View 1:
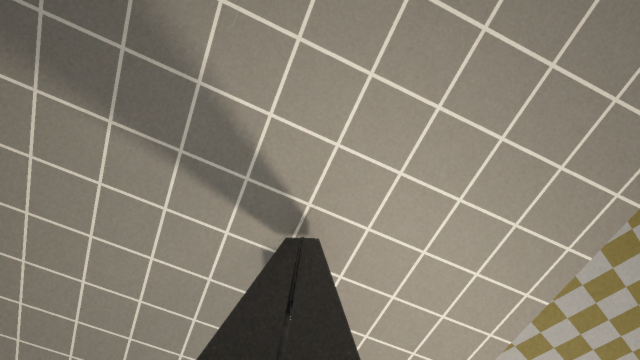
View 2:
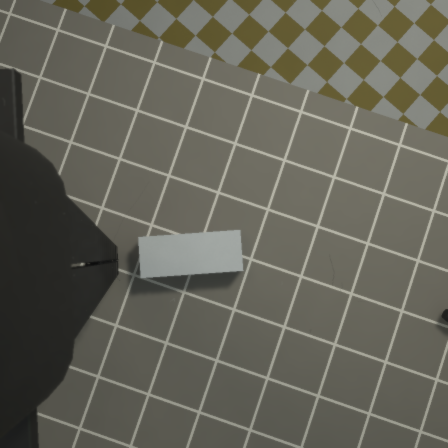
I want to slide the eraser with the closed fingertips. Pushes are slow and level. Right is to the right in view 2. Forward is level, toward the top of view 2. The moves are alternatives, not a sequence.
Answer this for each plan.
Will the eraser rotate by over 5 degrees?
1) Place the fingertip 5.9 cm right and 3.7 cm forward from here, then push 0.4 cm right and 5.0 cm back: Yes
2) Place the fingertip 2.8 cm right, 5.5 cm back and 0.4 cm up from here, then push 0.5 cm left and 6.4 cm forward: Yes
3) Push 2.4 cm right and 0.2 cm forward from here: No
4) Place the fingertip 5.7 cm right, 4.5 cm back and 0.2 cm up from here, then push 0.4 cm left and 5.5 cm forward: Yes
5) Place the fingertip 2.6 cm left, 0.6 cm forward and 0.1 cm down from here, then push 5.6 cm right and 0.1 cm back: No
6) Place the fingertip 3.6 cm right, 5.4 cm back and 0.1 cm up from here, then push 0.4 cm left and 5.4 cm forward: Yes
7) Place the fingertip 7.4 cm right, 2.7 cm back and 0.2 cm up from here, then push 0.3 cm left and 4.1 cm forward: Yes
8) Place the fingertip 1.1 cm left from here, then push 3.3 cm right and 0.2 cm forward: No
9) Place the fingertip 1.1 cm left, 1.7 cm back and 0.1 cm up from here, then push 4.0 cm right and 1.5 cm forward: No
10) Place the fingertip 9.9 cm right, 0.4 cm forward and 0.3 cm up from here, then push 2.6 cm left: No
